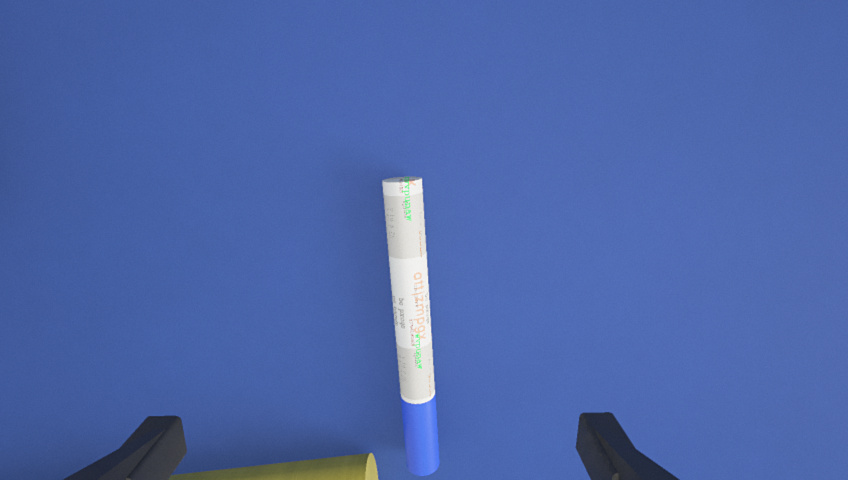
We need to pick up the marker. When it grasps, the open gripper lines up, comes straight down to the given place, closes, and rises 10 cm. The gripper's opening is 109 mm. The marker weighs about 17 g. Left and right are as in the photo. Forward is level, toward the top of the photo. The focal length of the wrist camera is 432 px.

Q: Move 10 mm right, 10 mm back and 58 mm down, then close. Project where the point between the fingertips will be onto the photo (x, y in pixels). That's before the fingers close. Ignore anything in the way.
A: [418, 355]

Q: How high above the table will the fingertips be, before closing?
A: 24 mm

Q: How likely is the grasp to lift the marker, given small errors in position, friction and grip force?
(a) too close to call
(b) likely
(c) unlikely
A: c
